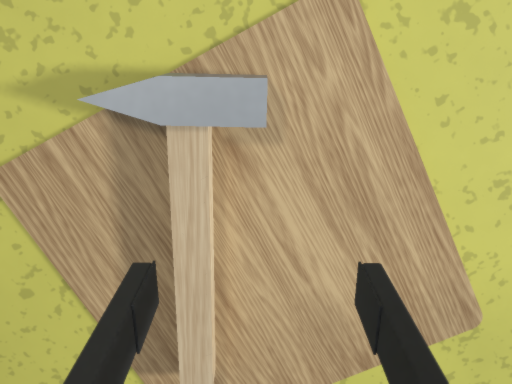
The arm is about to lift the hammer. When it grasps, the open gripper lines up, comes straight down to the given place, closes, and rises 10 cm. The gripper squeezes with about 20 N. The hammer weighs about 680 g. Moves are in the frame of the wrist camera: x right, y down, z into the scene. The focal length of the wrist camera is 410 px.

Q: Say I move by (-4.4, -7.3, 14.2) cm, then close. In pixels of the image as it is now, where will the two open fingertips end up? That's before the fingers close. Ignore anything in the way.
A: (142, 125) and (237, 125)

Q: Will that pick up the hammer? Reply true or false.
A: false

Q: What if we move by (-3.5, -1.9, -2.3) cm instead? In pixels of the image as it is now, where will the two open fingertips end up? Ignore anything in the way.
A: (3, 229) and (243, 230)

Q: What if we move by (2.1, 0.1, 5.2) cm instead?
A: (232, 258) and (374, 259)

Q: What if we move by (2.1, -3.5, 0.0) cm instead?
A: (222, 170) and (421, 171)
